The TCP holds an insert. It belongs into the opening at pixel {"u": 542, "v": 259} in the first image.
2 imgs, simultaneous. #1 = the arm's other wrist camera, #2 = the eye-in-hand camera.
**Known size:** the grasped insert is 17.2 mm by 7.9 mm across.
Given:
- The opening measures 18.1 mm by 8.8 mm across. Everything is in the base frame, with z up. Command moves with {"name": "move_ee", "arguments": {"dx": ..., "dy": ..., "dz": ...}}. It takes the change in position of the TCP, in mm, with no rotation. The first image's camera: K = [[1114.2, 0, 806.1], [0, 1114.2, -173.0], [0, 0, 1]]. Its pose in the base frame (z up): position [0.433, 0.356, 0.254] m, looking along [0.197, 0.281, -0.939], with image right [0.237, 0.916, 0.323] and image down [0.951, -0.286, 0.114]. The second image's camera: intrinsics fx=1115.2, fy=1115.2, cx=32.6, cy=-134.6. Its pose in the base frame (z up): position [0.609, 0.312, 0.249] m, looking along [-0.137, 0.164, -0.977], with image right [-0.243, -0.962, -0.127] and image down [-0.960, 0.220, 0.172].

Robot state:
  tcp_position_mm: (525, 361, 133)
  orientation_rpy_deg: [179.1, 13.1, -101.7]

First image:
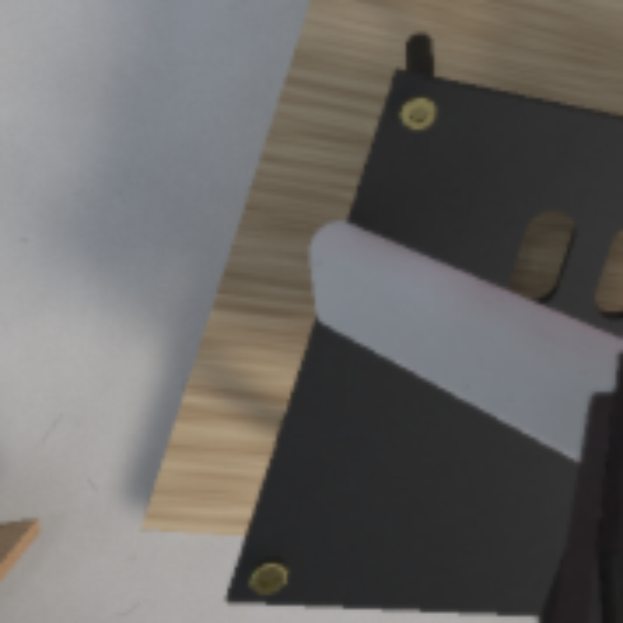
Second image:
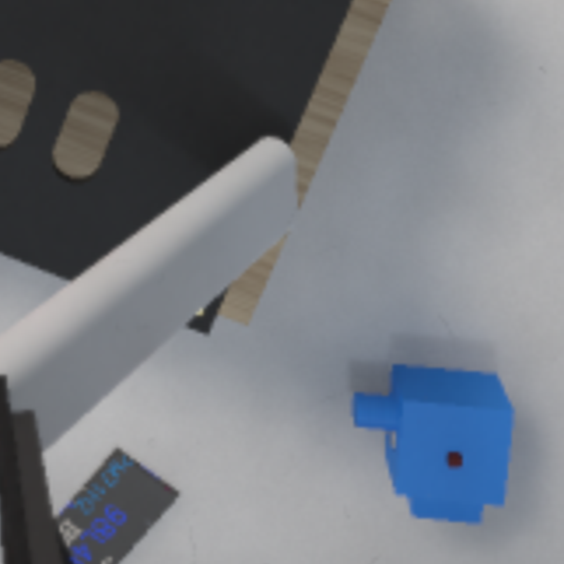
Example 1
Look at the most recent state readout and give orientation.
[179.1, 13.1, -101.7]
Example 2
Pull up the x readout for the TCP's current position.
525 mm
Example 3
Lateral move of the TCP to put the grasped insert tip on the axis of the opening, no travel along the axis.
{"name": "move_ee", "arguments": {"dx": 13, "dy": 32, "dz": 0}}
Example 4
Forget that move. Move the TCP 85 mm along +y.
{"name": "move_ee", "arguments": {"dx": 0, "dy": 85, "dz": 0}}
